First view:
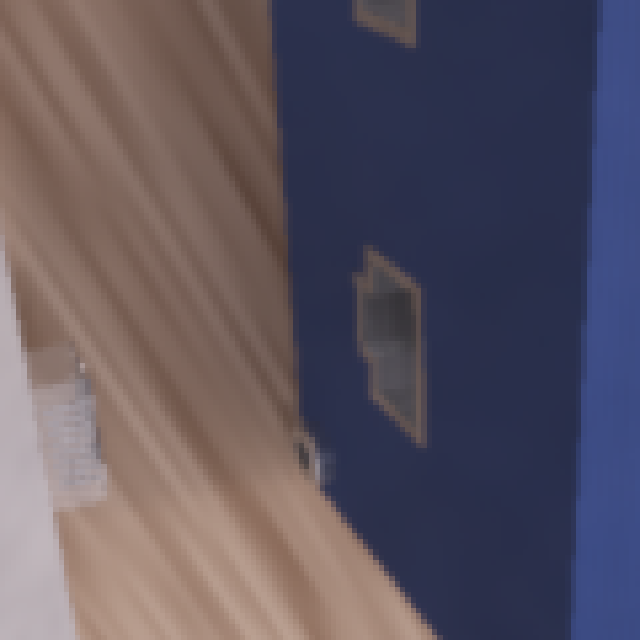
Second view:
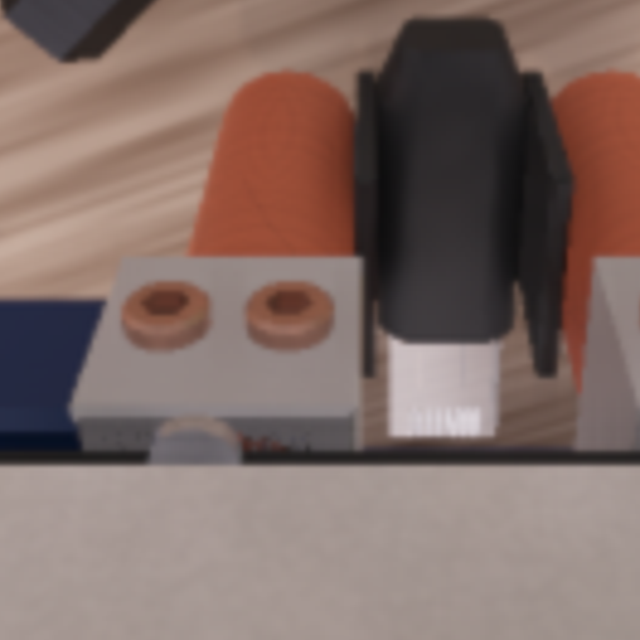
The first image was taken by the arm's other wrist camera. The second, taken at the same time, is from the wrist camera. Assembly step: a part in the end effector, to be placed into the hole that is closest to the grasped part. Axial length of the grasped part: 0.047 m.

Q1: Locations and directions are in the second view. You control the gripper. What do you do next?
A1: It's lined up and straight, so slide it straight in.
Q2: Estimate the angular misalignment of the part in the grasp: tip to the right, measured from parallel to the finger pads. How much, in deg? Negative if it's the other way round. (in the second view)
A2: 0
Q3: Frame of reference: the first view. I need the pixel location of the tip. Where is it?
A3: (89, 419)
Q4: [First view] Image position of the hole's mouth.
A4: (395, 346)
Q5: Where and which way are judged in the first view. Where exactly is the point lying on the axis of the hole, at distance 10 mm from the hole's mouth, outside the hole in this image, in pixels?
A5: (271, 376)
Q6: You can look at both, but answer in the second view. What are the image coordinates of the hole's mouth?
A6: (435, 575)
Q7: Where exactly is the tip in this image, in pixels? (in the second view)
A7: (441, 418)
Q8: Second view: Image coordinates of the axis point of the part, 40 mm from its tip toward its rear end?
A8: (451, 97)
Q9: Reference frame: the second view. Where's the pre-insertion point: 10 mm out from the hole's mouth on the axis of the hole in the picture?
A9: (437, 515)
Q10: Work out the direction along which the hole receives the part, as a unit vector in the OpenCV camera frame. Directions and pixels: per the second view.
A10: [0.00, 0.88, 0.47]
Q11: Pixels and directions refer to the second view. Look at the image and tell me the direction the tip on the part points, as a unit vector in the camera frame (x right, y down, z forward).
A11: [0.00, 0.88, 0.47]
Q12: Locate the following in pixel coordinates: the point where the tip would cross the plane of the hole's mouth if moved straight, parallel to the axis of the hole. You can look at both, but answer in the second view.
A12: (435, 575)
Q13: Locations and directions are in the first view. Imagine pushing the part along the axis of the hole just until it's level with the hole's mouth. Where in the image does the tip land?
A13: (395, 346)
